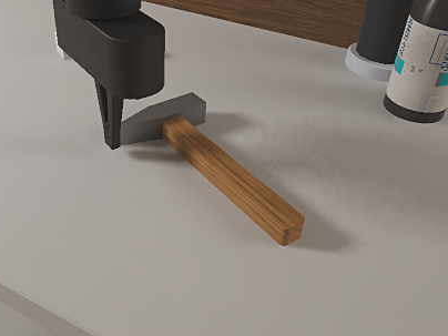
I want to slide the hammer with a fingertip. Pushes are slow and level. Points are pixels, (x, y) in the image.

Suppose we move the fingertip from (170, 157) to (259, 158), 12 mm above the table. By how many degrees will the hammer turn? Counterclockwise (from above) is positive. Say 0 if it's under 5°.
31
